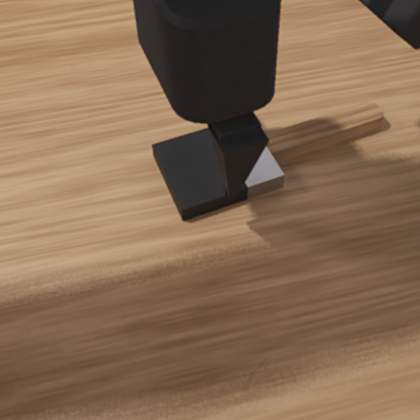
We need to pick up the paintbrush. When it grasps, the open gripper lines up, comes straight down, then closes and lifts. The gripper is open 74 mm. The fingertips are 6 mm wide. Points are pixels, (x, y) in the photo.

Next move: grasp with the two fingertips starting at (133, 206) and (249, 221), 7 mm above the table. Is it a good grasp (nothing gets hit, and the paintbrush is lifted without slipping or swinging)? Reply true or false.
false
